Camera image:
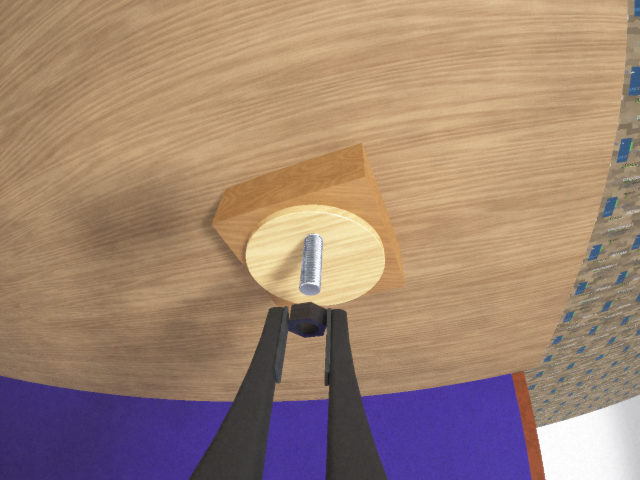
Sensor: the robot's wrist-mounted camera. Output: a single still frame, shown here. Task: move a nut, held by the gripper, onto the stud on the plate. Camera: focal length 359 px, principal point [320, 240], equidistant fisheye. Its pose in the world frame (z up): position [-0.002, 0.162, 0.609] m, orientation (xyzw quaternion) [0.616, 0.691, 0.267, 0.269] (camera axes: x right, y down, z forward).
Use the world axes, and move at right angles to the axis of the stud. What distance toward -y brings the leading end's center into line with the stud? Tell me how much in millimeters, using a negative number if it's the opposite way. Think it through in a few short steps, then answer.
Move to the right ≈ -0.3 mm, along [-0.03, 1.00, 0.00]
Move away from the viewer ≈ -5.0 mm, along [1.00, 0.03, 0.00]
y: -0.3 × 1.0 + -5.0 × 0.03 = -0.4 mm
Answer: 0.4

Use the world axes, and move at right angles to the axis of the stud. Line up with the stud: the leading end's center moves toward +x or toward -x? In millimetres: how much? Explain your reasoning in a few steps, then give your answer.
Move to the right ≈ -0.3 mm, along [-0.03, 1.00, 0.00]
Move away from the viewer ≈ -5.0 mm, along [1.00, 0.03, 0.00]
x: -0.3 × -0.03 + -5.0 × 1.0 = -5.0 mm
Answer: 5.0 mm -x

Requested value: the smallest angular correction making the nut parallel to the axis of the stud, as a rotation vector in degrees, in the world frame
[-2, -3, 0]

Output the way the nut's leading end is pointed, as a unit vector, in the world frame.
[-0.05, 0.04, -1.00]

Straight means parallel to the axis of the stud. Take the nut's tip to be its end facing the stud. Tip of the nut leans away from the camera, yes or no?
No

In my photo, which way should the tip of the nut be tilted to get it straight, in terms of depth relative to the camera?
Away from the camera

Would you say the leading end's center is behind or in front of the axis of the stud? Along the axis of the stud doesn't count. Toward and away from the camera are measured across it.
Behind

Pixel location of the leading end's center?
[308, 312]

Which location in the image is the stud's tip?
[309, 289]

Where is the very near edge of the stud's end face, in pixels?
[310, 283]

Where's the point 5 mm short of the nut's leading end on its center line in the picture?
[307, 321]

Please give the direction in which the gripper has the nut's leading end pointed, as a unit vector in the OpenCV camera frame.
[0.08, -0.73, 0.67]

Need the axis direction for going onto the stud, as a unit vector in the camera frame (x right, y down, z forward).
[0.04, -0.70, 0.71]

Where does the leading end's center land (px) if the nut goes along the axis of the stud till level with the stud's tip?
[309, 296]
